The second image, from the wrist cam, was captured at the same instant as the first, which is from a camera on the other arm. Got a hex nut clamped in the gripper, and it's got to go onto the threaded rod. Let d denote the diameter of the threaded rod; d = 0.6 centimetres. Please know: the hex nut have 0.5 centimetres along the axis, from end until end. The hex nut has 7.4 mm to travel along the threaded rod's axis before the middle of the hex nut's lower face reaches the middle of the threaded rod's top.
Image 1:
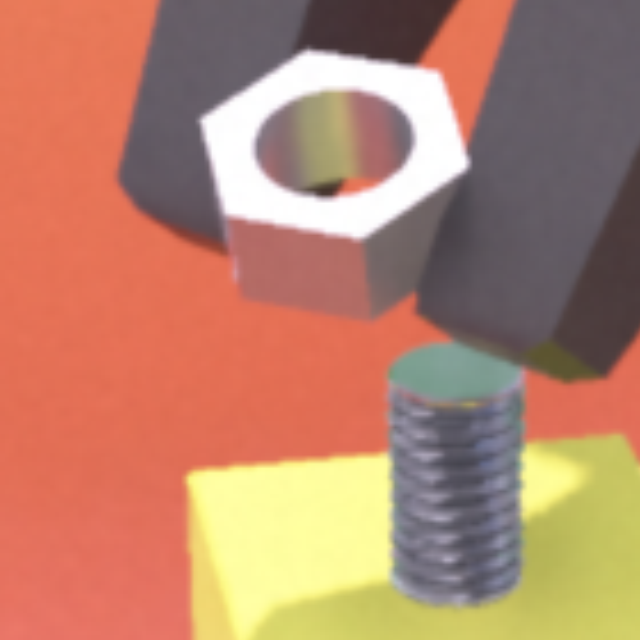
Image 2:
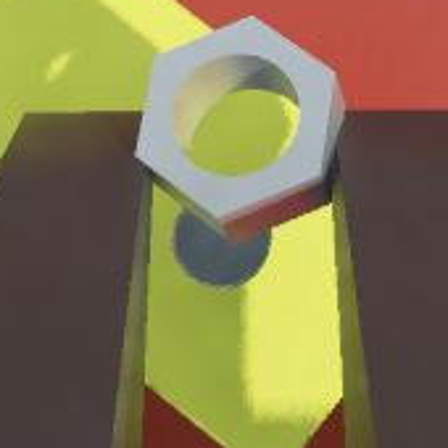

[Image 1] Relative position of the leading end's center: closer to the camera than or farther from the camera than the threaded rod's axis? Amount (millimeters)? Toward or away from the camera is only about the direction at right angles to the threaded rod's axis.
closer, 3 mm

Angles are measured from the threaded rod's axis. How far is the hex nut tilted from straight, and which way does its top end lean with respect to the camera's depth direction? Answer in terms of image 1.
20 degrees, top end toward the camera

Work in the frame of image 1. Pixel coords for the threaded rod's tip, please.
[456, 369]

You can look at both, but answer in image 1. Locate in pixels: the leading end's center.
[345, 234]

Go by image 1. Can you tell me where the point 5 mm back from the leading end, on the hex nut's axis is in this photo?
[334, 144]

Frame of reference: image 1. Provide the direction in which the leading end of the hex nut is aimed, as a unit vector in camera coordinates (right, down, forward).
[0.07, 0.66, 0.75]

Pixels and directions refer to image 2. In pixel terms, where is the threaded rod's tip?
[221, 238]

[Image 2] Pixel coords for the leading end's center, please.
[251, 147]

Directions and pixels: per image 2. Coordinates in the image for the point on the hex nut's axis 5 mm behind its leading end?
[235, 114]

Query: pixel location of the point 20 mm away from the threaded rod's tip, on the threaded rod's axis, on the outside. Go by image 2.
[216, 248]

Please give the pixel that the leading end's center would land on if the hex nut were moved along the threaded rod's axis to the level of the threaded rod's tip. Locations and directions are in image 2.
[250, 151]

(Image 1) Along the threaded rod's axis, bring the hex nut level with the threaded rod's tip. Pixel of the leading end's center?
[347, 398]

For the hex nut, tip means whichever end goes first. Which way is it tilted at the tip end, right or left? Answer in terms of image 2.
right
